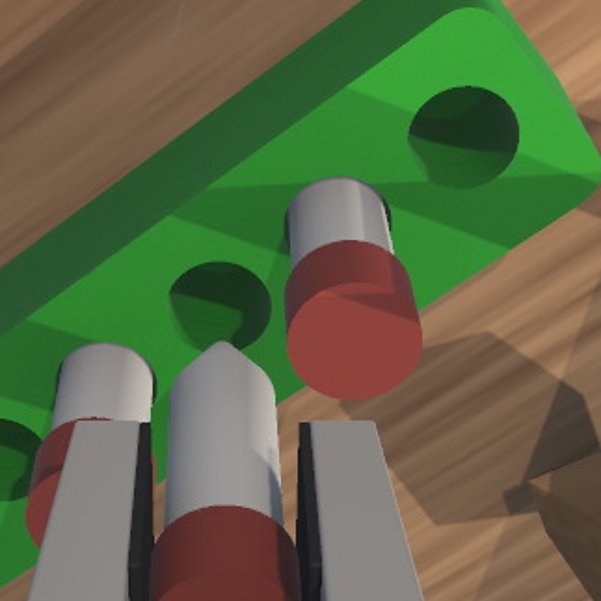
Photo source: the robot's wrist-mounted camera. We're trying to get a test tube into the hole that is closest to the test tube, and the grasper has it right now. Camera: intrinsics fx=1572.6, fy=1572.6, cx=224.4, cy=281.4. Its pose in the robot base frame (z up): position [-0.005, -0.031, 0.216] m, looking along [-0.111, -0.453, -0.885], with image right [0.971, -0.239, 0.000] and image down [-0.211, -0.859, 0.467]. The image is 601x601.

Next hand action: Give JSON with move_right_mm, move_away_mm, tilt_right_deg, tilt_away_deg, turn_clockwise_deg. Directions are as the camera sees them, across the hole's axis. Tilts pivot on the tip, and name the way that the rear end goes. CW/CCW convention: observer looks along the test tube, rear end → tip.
{"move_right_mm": -0.5, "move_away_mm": -0.5, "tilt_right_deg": 0, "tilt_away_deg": 0, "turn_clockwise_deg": 0}
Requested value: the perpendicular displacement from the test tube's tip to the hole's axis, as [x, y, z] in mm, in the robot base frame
[-0.3, 0.6, 0.0]
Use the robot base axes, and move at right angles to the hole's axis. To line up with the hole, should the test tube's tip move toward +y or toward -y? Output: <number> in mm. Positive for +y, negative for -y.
+0.6
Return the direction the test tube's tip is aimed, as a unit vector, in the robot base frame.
[-0.01, 0.00, -1.00]
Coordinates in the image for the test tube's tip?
(221, 352)
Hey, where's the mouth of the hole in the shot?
(218, 308)
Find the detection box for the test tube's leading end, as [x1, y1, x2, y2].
[209, 341, 234, 362]
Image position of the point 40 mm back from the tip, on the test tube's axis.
(224, 537)
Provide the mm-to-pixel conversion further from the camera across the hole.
6.4
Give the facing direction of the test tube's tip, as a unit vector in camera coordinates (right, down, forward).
[-0.01, -0.47, 0.88]
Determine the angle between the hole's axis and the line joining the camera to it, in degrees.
29°
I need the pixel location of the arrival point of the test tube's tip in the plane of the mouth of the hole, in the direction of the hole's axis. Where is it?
(222, 311)
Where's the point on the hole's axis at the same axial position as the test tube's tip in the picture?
(218, 349)
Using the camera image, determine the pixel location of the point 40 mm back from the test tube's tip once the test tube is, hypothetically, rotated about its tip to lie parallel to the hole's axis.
(221, 537)
